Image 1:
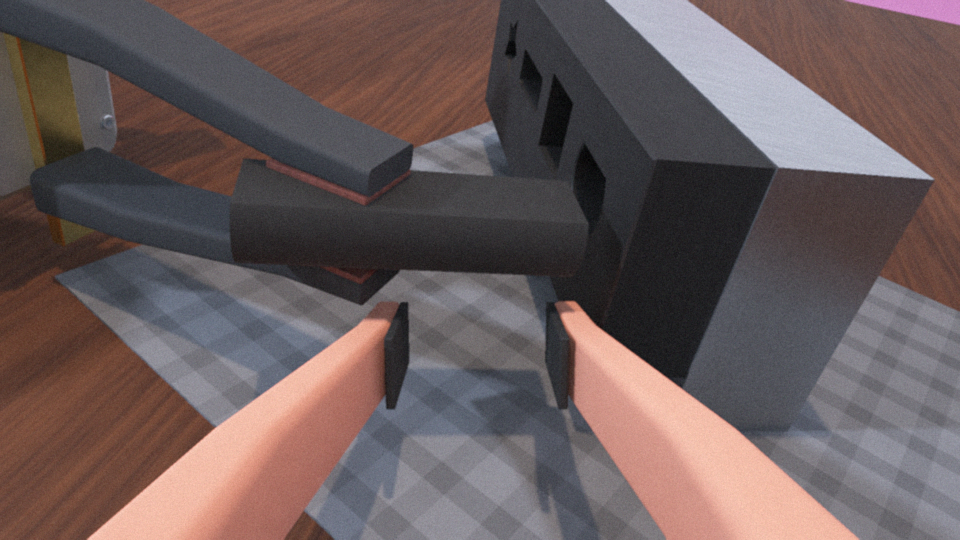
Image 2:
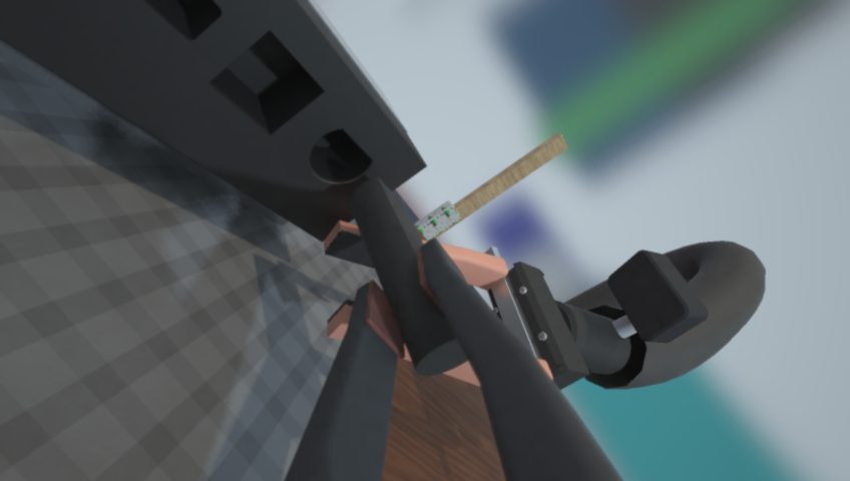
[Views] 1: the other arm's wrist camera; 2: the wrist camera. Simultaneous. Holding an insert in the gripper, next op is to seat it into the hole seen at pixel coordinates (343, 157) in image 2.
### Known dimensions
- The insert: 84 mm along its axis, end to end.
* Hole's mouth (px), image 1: [586, 186]
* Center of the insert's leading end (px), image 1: [570, 226]
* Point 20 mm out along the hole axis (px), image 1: [521, 182]
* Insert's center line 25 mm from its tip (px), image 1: [478, 221]
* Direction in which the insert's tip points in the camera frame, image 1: [0.98, 0.04, 0.20]
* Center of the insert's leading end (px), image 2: [377, 199]
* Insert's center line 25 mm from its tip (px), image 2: [395, 236]
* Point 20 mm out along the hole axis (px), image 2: [355, 186]
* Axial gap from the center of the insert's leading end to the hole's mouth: 10.6 mm
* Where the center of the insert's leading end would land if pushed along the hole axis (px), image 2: [370, 184]
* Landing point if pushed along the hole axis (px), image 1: [608, 228]
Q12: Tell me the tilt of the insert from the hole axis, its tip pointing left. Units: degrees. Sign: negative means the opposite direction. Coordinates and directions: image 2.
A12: 0
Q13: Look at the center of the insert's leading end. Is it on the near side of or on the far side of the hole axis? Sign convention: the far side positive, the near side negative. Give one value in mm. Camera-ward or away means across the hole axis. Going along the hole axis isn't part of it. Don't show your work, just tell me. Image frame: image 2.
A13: 21.7
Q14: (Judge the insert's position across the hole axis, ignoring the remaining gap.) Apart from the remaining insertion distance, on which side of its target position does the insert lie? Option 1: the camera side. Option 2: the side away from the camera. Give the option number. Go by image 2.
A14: 2
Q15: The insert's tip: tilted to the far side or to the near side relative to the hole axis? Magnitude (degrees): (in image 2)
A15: 0°
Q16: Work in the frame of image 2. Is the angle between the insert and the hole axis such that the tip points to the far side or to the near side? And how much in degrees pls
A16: 0°
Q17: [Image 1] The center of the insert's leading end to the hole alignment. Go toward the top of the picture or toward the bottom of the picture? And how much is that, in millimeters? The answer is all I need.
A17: 11.3 mm up
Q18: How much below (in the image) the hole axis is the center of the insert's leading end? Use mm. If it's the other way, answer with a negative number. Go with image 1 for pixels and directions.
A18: 11.3
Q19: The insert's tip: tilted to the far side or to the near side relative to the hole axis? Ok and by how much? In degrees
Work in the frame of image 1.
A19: 0°
